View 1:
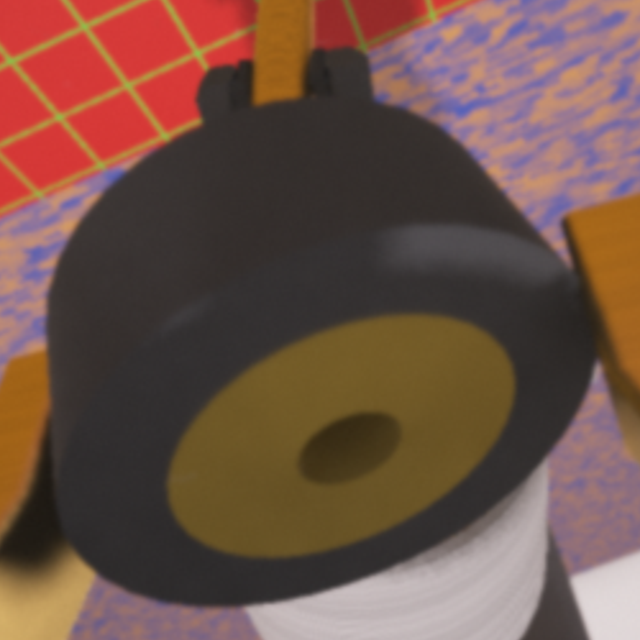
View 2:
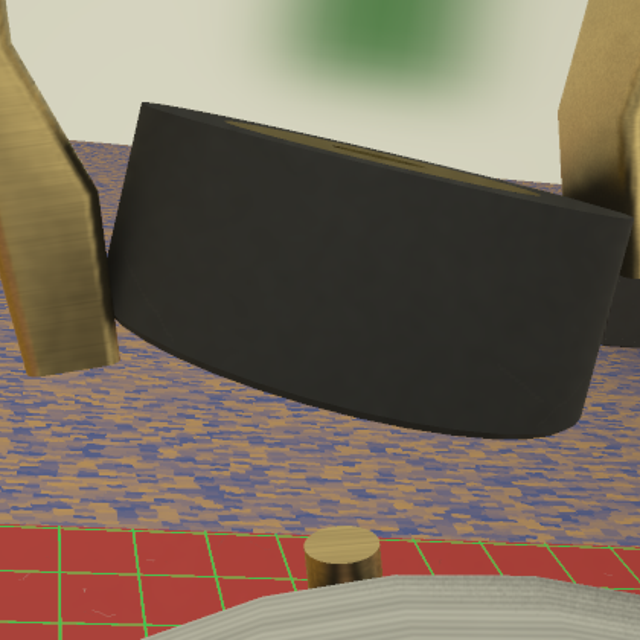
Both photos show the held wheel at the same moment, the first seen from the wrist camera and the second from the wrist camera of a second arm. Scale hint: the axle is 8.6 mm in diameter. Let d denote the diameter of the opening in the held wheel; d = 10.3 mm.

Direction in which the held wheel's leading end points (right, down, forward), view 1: [-0.31, -0.59, 0.75]
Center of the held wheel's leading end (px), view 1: [286, 297]
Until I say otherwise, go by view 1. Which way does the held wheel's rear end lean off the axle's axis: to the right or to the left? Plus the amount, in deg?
Right, 17 degrees
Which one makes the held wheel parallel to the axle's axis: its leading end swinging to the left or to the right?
Right
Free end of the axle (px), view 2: [341, 544]
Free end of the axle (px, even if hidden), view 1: [279, 133]
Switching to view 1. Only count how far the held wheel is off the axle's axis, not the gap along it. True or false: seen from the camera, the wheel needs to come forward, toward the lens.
True
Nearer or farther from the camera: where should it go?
nearer
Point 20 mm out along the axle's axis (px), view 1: [274, 248]
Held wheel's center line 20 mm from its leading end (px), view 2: [376, 166]
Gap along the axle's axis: 24.5 mm
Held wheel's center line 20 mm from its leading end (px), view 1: [346, 440]
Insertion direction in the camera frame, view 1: [0.00, -0.73, 0.69]
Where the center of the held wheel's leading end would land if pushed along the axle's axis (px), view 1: [291, 151]
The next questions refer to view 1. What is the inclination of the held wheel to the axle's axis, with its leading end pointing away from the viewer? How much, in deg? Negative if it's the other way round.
9
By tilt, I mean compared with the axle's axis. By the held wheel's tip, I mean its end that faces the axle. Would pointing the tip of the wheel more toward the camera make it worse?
No
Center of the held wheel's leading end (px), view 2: [332, 347]
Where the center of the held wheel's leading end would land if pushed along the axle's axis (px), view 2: [352, 558]
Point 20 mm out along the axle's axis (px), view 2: [325, 377]
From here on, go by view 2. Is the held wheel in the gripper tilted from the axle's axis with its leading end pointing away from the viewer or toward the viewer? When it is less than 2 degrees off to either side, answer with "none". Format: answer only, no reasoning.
Toward
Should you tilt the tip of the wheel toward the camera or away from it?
away
